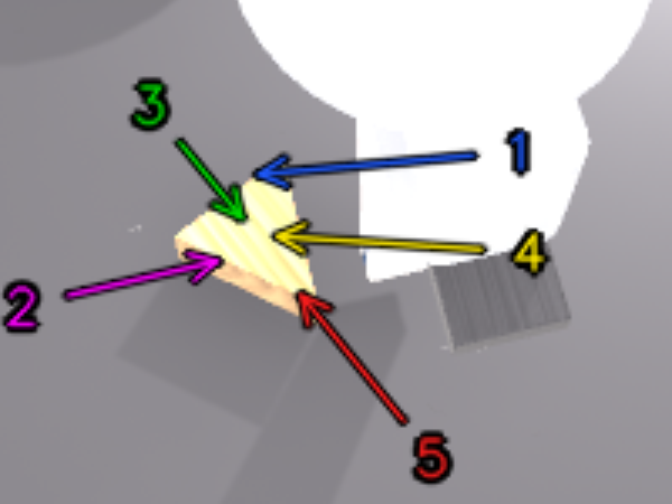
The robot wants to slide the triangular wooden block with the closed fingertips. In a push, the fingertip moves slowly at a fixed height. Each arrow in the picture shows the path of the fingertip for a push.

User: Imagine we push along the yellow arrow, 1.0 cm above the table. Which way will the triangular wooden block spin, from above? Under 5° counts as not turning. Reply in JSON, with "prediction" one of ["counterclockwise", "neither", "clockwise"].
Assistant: {"prediction": "neither"}
